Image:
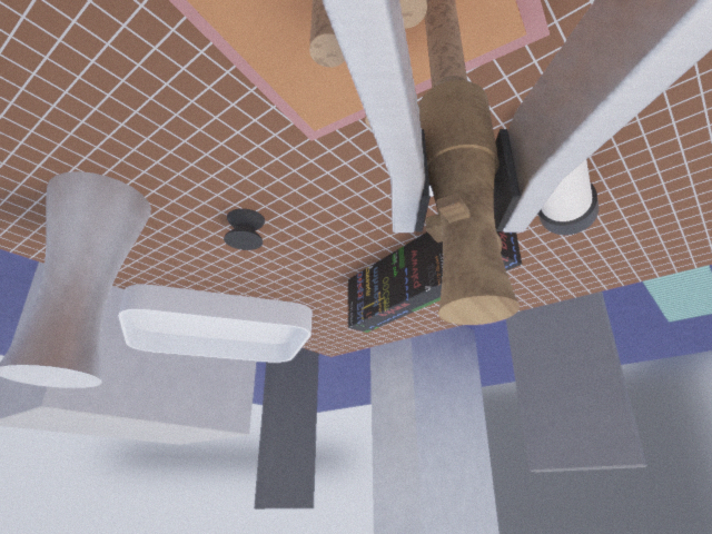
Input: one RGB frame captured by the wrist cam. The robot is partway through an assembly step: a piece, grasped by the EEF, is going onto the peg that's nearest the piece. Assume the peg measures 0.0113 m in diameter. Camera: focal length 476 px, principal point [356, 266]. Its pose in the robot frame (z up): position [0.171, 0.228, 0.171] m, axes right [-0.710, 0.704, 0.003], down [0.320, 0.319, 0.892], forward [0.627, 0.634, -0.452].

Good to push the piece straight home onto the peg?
Yes. It's lined up and straight, so guide it straight on.
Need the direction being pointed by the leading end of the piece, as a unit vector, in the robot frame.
[0.00, 0.00, -1.00]
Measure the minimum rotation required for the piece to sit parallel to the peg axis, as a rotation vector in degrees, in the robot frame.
[0, 0, 0]
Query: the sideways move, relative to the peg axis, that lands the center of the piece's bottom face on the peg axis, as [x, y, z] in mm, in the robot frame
[-0.1, -0.1, 0.0]
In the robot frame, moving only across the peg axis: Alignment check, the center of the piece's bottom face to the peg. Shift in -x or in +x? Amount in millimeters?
-x, 0.1 mm
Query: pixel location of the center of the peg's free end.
[450, 90]
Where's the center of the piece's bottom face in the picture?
[452, 107]
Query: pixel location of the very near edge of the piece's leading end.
[448, 80]
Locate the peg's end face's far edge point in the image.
[451, 103]
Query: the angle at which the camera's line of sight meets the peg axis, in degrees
44°
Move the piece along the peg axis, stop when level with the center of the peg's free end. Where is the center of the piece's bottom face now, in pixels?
[450, 90]
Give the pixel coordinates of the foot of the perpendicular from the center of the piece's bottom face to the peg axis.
[452, 106]
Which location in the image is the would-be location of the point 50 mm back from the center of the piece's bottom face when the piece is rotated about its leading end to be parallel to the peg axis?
[470, 247]
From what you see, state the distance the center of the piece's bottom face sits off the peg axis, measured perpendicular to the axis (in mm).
0.1 mm
